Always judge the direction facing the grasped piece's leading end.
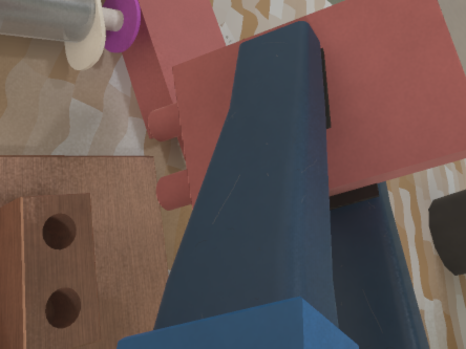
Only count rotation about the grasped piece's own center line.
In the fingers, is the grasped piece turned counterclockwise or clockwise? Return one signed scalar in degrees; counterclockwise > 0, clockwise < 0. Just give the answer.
-28
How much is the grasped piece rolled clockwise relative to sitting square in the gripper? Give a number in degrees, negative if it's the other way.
28
